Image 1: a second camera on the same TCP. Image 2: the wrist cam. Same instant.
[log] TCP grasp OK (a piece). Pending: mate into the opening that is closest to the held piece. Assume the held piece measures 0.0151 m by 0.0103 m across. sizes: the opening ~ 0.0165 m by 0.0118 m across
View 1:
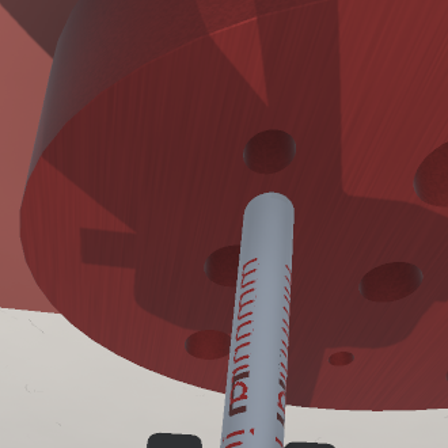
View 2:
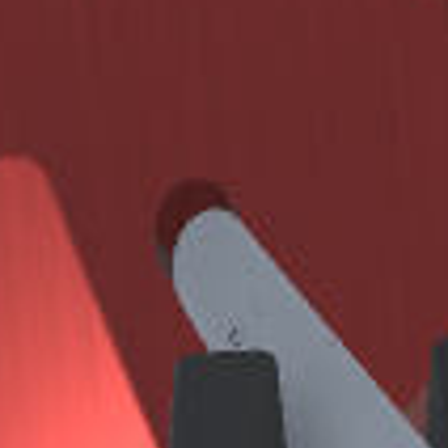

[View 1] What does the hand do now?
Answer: Swing the piece's tail end 4.9° right and 5.1° away from the camera, pivoting on its tip. Twist it 2.5° counterclockwise, as seen from its tail end. Shift the piece 1 mm right. Then push it straight in.
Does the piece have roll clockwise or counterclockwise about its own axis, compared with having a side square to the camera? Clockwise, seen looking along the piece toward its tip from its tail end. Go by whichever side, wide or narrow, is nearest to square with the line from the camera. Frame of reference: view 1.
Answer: Clockwise
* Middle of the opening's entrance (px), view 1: (269, 152)
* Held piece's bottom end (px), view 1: (268, 213)
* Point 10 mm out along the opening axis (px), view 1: (270, 188)
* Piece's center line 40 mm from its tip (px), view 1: (255, 388)
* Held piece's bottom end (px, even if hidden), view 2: (213, 266)
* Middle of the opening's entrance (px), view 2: (198, 238)
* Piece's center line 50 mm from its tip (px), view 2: (314, 412)
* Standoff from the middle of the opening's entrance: 17 mm
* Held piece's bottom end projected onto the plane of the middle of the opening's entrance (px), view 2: (204, 239)
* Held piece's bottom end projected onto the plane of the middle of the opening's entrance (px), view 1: (266, 151)
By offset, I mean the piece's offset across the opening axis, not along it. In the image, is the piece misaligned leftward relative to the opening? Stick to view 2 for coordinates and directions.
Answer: No
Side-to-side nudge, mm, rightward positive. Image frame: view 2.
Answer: -1 mm
